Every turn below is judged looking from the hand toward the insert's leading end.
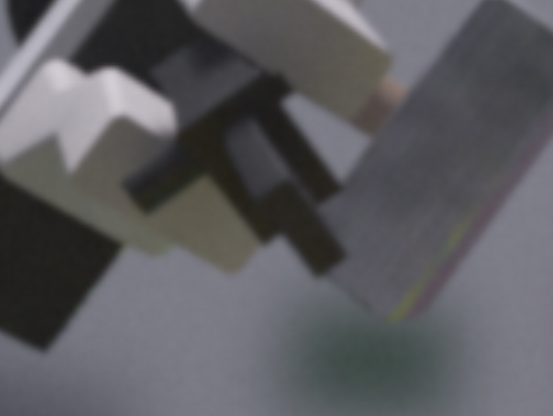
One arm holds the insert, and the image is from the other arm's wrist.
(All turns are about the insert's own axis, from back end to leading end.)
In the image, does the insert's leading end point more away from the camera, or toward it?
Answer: Toward
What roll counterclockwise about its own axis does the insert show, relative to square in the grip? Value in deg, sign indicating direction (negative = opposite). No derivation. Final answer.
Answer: +19.2
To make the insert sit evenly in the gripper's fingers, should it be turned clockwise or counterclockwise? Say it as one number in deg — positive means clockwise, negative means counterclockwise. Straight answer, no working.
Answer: +19.2
